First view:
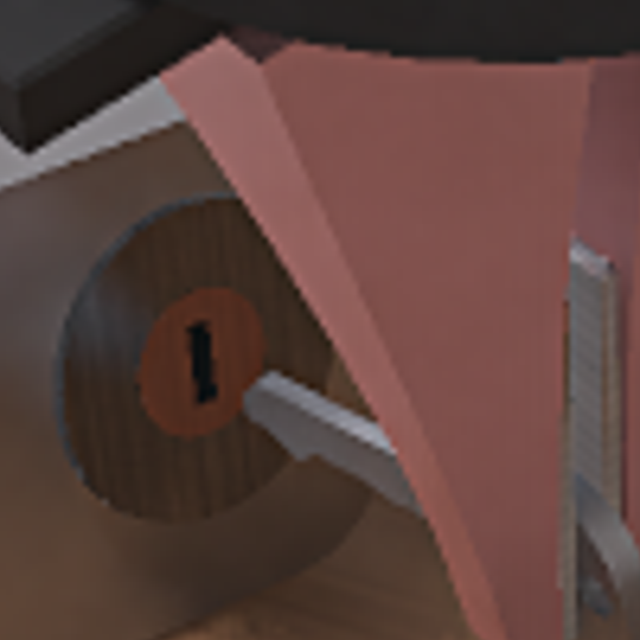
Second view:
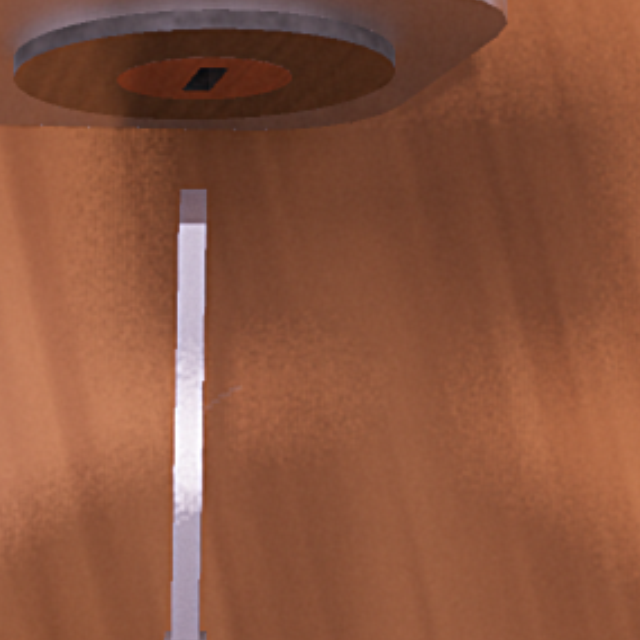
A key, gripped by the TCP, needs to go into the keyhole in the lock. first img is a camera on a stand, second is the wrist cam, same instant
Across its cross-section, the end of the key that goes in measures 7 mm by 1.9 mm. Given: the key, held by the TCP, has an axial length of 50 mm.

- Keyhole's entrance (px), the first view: (201, 362)
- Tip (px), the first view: (254, 401)
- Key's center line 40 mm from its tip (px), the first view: (555, 557)
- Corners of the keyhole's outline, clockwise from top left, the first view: (186, 326), (207, 318), (217, 397), (196, 406)
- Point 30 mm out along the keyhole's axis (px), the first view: (426, 466)
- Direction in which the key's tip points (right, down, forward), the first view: [-0.56, -0.34, 0.76]
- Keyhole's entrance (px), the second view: (204, 79)
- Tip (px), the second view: (193, 191)
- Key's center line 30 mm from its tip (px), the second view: (186, 607)
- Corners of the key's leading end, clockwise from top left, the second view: (180, 188), (206, 189), (206, 194), (181, 193)
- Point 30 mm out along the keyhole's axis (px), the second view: (213, 488)
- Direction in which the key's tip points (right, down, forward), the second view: [0.01, -0.99, 0.15]
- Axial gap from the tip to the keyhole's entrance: 8.3 mm
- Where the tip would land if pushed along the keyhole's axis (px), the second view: (191, 81)
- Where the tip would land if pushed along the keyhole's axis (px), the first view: (194, 374)

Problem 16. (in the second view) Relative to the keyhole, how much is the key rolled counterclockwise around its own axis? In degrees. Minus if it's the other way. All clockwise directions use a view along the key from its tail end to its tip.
12

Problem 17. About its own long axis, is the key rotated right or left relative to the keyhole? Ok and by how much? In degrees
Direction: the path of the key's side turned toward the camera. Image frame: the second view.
Left, 12 degrees

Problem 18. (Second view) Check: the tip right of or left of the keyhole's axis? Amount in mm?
Left, 1.0 mm

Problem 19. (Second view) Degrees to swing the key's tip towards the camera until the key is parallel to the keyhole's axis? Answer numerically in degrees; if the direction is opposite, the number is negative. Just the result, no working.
0

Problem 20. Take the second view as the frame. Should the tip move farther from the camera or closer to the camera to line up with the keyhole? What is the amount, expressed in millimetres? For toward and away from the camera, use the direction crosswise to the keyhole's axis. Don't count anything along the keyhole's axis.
Closer, 0.6 mm

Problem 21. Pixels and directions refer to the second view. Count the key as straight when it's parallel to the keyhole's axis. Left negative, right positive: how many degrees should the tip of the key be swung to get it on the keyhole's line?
-2°

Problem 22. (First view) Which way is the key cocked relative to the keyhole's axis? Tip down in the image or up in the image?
Up

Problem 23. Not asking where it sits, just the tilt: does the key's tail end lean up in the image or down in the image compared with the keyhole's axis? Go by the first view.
Down

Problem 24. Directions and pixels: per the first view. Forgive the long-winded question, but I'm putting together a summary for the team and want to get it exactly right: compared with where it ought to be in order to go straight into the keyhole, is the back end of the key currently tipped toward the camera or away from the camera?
Toward

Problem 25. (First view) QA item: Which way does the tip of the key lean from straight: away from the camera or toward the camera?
The tip leans 2° away from the camera.
